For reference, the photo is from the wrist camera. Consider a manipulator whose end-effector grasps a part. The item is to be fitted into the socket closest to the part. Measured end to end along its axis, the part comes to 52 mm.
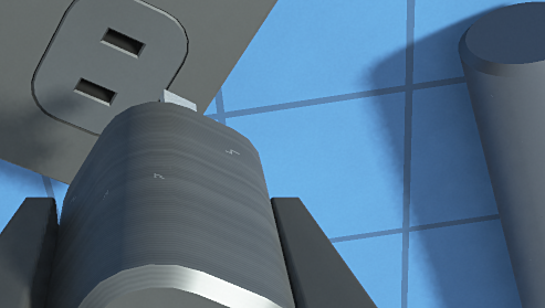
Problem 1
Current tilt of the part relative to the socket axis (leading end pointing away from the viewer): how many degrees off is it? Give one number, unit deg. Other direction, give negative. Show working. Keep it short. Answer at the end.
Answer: If it were straight, the part would be seen about 34° from end-on
It's seen about 33° from end-on
Its tail end leans 34 - 33 = 1° toward the viewer, so its leading end points away from the viewer
So: 1
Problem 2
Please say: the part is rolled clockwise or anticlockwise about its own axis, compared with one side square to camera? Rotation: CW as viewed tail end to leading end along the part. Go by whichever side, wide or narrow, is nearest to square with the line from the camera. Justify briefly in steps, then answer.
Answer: Across its leading end, its midline runs from x=144, y=118 to x=175, y=133
Square to the camera, that would run from x=142, y=126 to x=177, y=125
So it's rolled about 30° clockwise
So: Clockwise
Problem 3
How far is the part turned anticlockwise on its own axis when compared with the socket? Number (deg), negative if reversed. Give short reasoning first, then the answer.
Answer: Across its leading end, its midline runs from x=144, y=118 to x=175, y=133
Matched to the socket, that would run from x=144, y=119 to x=175, y=132
So it's rolled about 1° clockwise
So: -1
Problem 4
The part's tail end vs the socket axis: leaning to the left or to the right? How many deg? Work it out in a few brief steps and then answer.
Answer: Leading end at x=160, y=125
30 mm back along its center line: x=162, y=245
If it were straight, that would be at x=169, y=248
The difference has a component of 7.5 px to the left
At about 7.22 px/mm, that's 7.5 / 7.22 = 1.0 mm
Its tail end leans asin(1.0 / 30) = 2° that way, so its leading end points to the right
So: 2° left
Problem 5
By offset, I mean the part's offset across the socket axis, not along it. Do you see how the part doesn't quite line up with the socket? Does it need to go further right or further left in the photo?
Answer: It needs to go further left.
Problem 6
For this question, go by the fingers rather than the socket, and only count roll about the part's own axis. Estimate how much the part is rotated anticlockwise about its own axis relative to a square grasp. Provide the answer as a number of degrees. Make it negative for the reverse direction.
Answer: -29
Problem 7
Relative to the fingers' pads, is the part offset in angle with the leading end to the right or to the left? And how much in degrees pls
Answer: 1° left
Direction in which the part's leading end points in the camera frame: [-0.01, -0.44, 0.90]
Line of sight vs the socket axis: 29°
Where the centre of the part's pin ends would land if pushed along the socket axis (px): x=155, y=70
